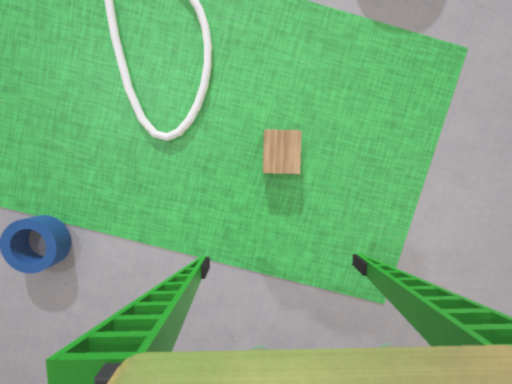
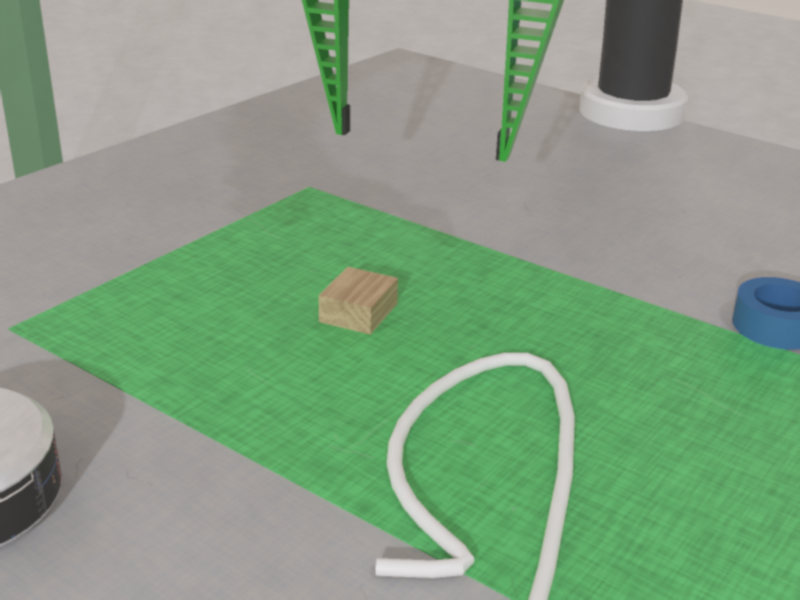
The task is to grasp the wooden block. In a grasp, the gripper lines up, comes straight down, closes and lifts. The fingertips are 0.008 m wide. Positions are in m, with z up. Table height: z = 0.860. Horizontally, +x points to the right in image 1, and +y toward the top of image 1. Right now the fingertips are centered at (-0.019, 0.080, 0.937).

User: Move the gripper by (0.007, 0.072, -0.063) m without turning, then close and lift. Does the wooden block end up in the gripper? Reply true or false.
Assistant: true

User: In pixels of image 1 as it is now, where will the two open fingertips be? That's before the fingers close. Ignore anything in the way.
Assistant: (228, 157) and (335, 156)

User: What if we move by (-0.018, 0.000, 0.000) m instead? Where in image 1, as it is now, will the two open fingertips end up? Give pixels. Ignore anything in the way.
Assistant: (183, 262) and (325, 259)

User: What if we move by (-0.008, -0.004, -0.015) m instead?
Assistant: (202, 260) and (332, 258)
